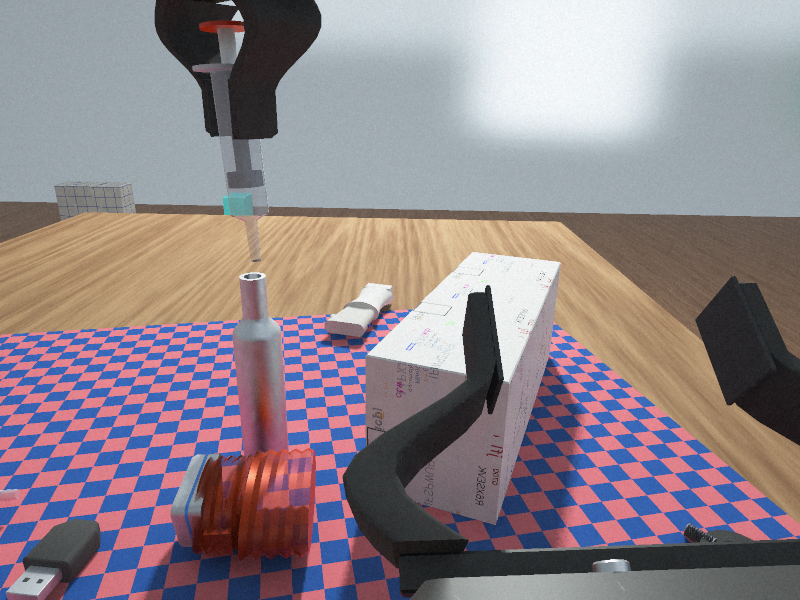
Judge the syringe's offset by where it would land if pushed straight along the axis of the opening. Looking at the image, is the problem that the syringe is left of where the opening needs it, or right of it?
It's right of it.

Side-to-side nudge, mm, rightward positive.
-2 mm

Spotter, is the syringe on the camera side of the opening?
Yes

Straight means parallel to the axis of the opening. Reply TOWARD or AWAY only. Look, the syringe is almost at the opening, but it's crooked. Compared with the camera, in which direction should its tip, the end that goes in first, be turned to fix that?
AWAY

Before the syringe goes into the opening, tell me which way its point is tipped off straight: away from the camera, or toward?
Toward

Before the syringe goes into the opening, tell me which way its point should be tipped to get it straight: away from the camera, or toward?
Away

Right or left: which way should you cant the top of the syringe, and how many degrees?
Right, 3 degrees

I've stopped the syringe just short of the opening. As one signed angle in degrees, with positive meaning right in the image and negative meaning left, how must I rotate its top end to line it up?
3°

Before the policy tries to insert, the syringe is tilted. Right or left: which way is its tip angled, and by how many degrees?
Right, 3 degrees
